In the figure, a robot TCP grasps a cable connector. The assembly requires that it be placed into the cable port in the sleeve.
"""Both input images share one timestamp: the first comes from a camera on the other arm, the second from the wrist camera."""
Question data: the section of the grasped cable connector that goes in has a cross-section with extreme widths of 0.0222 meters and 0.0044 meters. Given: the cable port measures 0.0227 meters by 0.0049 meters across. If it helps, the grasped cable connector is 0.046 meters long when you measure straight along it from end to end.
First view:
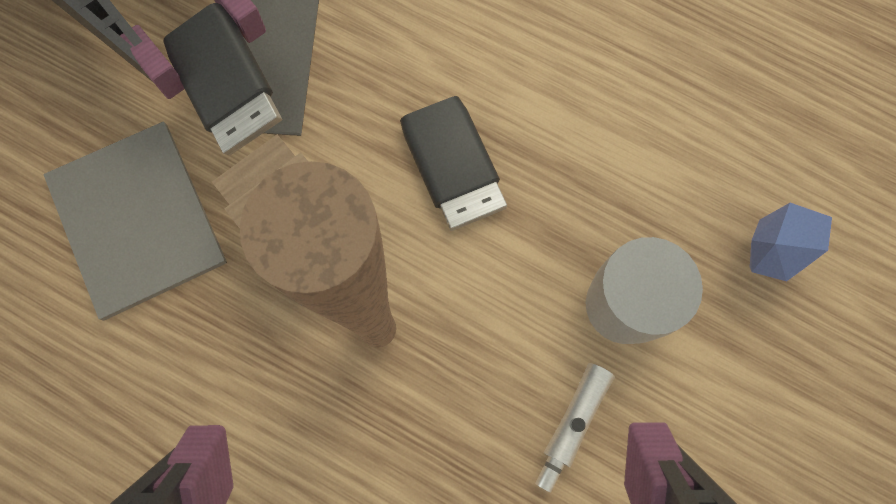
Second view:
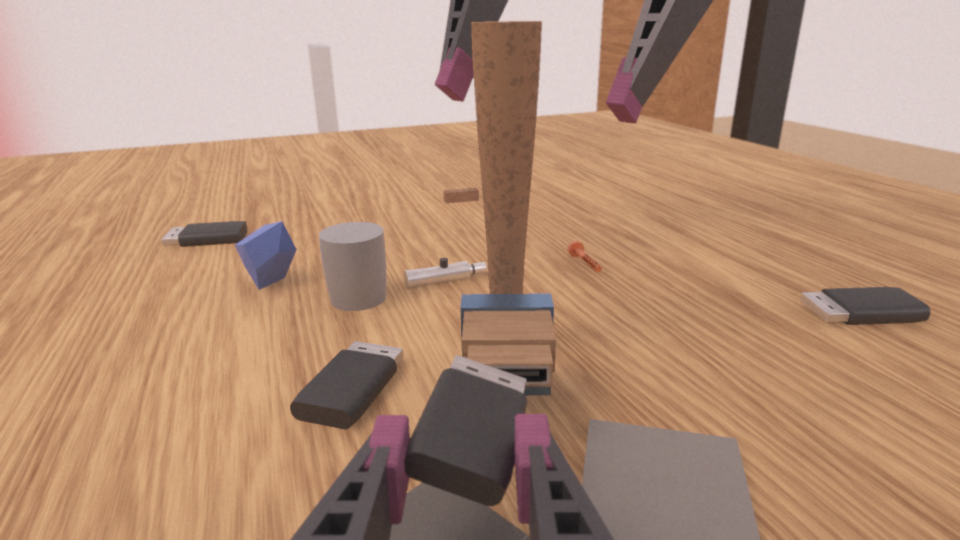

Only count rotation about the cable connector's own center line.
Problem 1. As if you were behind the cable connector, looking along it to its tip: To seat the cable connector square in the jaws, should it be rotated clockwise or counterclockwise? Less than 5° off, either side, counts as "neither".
counterclockwise

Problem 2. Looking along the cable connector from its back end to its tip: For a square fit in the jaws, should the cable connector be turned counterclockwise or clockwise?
counterclockwise

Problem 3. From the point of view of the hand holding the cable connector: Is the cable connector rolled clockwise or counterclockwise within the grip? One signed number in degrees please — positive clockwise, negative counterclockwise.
16

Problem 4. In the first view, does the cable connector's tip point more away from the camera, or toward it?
toward
